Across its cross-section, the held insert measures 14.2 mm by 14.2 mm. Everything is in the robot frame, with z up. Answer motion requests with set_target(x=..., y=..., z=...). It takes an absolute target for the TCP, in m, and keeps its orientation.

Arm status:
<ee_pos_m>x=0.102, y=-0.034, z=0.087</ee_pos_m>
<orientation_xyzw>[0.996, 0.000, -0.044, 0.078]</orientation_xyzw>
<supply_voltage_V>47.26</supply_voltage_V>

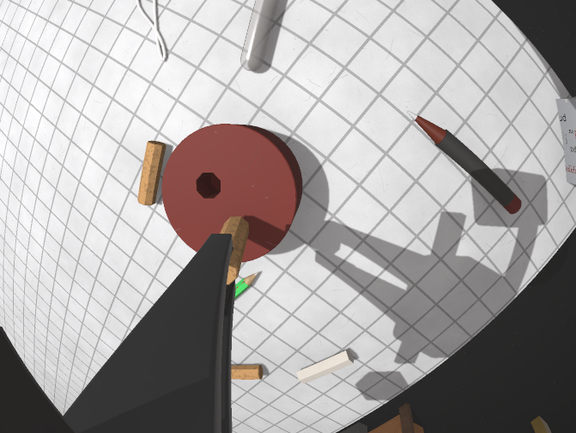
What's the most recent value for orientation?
[0.996, 0.000, -0.044, 0.078]
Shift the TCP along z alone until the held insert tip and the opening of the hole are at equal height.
set_target(x=0.102, y=-0.034, z=0.078)
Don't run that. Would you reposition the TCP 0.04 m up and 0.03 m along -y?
set_target(x=0.102, y=-0.064, z=0.127)
